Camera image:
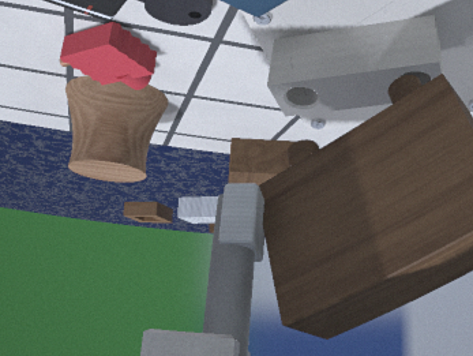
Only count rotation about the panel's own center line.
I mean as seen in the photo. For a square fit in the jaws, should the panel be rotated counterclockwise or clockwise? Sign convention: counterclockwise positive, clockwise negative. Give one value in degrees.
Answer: -29
